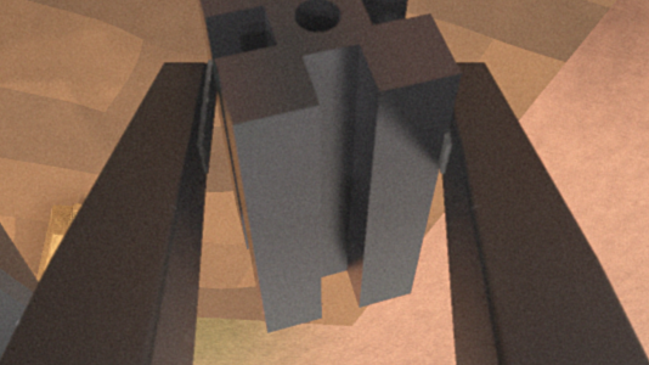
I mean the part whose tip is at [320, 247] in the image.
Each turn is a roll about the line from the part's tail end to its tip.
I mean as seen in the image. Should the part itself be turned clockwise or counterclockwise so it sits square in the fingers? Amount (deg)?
16° clockwise
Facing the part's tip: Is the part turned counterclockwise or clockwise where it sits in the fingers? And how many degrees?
16° clockwise
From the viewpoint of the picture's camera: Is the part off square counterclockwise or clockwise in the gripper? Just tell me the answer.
counterclockwise
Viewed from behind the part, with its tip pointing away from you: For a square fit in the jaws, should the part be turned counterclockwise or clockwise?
clockwise
